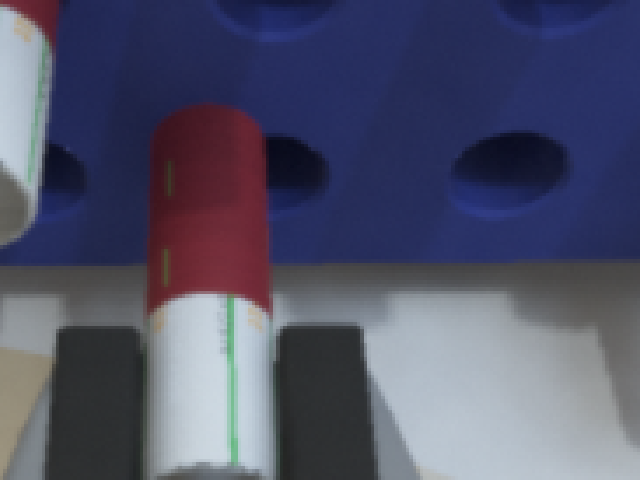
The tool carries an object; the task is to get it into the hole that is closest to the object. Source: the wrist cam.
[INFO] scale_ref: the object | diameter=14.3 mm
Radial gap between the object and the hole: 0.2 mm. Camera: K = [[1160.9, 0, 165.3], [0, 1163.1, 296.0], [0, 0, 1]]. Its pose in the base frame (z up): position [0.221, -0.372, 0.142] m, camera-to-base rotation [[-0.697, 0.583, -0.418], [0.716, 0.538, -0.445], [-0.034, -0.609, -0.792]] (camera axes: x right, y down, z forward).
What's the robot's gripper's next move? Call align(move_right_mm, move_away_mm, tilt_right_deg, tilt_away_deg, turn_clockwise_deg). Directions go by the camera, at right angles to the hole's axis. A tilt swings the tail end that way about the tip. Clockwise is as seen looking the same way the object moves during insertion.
align(7.6, 7.2, 0, 0, 0)

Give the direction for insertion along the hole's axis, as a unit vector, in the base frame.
[-0.73, -0.69, 0.00]

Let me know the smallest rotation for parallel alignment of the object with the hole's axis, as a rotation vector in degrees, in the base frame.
[0, 0, 0]
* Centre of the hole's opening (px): (267, 179)
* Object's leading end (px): (207, 143)
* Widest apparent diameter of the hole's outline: 113 px
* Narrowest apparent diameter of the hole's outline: 77 px
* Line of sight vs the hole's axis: 47°
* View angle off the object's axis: 45°
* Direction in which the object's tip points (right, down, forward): [0.02, -0.79, 0.61]

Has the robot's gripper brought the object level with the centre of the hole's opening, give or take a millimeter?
Yes
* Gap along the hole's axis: 0 mm
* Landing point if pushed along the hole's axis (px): (207, 142)
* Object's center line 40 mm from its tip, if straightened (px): (209, 415)
